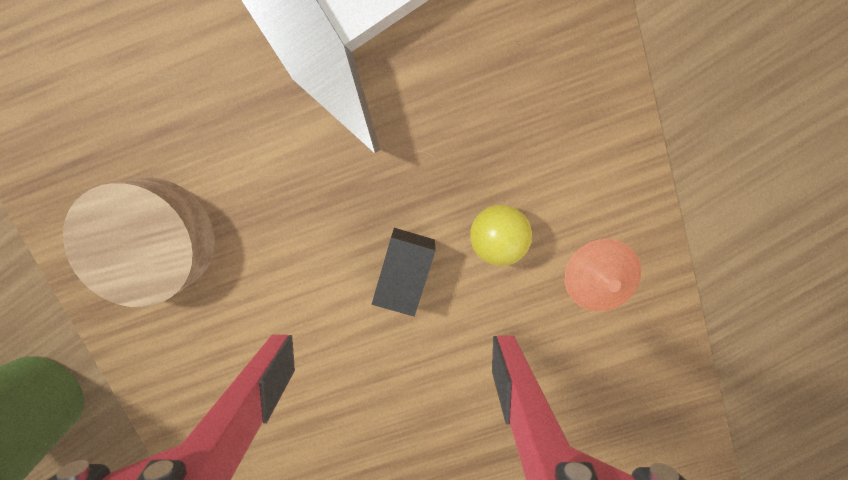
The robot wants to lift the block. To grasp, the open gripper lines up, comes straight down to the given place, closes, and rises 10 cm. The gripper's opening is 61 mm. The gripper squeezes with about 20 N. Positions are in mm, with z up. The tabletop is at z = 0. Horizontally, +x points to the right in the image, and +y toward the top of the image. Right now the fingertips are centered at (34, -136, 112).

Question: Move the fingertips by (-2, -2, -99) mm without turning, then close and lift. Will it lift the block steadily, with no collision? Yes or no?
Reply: Yes
